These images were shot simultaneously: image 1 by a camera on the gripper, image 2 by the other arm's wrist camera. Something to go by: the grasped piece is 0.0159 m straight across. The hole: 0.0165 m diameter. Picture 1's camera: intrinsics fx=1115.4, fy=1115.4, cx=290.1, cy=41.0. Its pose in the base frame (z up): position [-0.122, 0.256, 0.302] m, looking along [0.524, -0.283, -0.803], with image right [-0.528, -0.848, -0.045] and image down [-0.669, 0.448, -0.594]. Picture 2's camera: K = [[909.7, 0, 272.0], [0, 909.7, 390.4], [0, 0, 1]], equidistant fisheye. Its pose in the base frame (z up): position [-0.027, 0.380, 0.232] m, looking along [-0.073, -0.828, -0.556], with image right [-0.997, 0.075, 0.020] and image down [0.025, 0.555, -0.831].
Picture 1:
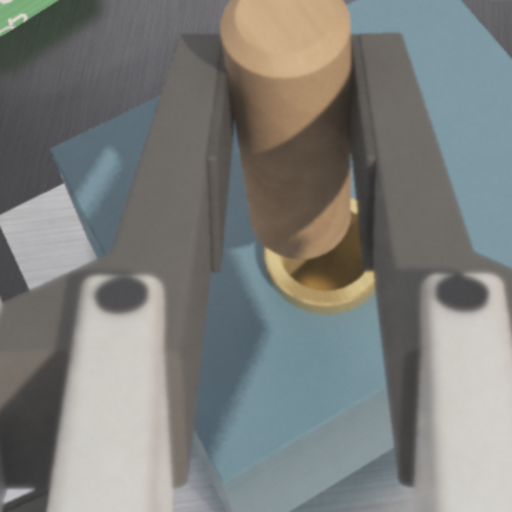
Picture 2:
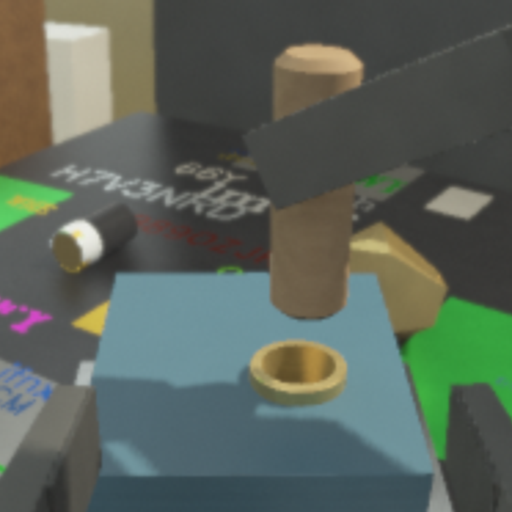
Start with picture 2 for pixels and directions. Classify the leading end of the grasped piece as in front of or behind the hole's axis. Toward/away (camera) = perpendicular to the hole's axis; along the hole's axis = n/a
In front

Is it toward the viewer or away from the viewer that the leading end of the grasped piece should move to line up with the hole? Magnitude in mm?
Away, 5 mm

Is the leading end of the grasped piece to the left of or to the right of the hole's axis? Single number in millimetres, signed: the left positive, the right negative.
-1

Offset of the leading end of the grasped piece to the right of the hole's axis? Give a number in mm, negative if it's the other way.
1
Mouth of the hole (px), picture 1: [325, 246]
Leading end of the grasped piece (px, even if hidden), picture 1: [300, 218]
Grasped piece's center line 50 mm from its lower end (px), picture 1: [285, 28]
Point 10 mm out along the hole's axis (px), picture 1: [324, 219]
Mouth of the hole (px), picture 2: [298, 364]
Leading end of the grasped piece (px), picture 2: [308, 307]
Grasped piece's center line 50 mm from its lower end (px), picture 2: [318, 67]
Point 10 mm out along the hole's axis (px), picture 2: [300, 324]
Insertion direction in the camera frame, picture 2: [-0.02, 0.83, 0.56]
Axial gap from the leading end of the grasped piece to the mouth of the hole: 17 mm
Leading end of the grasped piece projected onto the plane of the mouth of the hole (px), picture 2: [304, 376]
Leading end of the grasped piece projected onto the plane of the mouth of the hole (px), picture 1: [304, 264]
